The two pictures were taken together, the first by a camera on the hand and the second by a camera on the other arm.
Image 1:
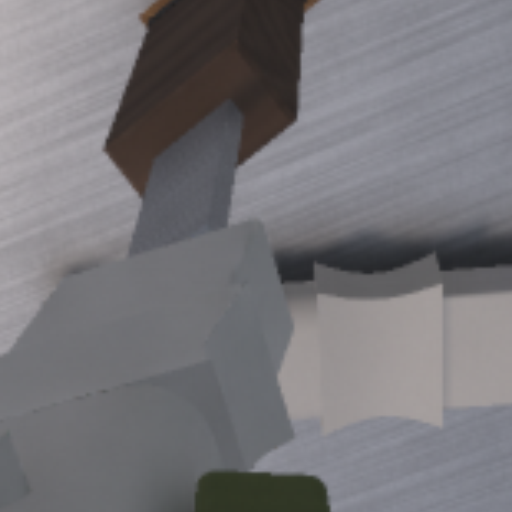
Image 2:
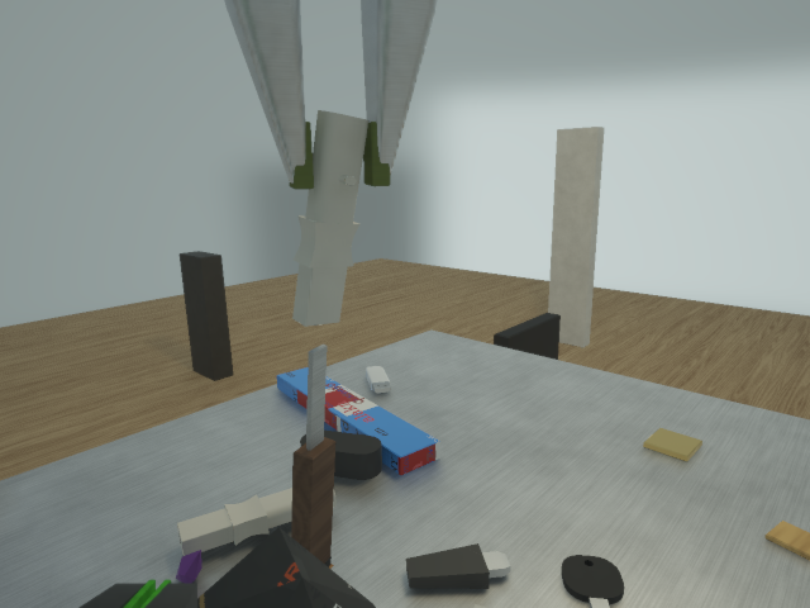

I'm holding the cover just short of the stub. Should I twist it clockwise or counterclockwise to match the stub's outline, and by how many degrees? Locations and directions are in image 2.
Counterclockwise, 20 degrees.

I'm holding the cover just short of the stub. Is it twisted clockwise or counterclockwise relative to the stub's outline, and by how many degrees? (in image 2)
Clockwise, 20 degrees.

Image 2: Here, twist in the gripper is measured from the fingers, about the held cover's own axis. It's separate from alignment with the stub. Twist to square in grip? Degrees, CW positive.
+22°

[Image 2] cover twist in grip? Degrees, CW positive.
-22°

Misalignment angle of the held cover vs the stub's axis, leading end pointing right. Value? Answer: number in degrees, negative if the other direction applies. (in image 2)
-6

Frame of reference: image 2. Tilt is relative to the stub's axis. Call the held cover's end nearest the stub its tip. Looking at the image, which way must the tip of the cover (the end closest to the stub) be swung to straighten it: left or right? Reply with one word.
right

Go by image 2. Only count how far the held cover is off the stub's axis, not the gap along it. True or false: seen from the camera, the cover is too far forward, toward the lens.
True

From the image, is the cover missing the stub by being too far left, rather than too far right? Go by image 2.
Yes
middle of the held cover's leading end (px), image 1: (177, 305)
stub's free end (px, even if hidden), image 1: (169, 272)
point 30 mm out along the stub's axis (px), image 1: (140, 402)
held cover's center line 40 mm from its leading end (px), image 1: (75, 491)
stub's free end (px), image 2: (317, 347)
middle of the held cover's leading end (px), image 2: (316, 320)
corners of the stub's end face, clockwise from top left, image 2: (310, 350), (322, 344), (325, 344), (312, 350)
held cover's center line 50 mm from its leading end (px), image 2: (333, 193)
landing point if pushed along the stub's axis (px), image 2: (315, 348)
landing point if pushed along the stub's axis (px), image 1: (186, 259)

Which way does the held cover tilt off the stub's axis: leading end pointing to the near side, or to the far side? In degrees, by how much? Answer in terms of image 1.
far side, 1°

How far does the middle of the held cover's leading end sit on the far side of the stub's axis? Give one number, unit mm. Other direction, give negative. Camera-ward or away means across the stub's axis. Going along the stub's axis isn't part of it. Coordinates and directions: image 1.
-1

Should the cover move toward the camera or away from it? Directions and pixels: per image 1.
away
